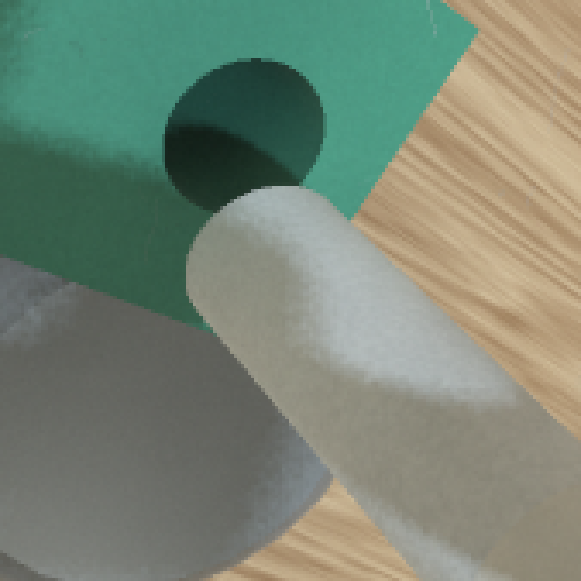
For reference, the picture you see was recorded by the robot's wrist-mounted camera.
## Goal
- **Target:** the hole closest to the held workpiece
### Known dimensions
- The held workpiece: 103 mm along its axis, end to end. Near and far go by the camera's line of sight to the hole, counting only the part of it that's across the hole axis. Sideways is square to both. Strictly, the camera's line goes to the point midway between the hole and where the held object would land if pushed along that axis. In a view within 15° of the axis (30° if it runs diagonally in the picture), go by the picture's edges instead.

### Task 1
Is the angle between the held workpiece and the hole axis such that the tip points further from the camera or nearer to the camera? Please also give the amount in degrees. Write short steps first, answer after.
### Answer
Tip at (263,254)
50 mm back along its center line: (548,559)
If it were straight, that would be at (555,531)
The difference has a component of 14.1 px further from the camera
At about 7.47 px/mm, that's 14.1 / 7.47 = 1.9 mm
Its rear end leans asin(1.9 / 50) = 2° that way, so its tip points nearer to the camera
Answer: nearer, 2°
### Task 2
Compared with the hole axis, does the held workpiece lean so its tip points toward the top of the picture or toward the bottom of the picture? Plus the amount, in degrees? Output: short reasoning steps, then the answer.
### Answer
Tip at (263,254)
50 mm back along its center line: (548,559)
If it were straight, that would be at (555,531)
The difference has a component of 26.8 px toward the bottom of the picture
At about 13.21 px/mm, that's 26.8 / 13.21 = 2.0 mm
Its rear end leans asin(2.0 / 50) = 2° that way, so its tip points toward the top of the picture
Answer: up, 2°
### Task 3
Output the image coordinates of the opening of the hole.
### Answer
(247,138)
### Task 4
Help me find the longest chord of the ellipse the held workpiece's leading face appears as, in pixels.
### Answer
154 px
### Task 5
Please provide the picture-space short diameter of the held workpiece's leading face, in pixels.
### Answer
116 px
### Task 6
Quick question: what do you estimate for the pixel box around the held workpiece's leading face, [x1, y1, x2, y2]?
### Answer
[189, 188, 332, 317]
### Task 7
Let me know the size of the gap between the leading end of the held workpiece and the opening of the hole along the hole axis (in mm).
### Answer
11.3 mm
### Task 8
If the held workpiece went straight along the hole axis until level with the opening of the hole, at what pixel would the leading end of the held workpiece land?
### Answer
(214,207)
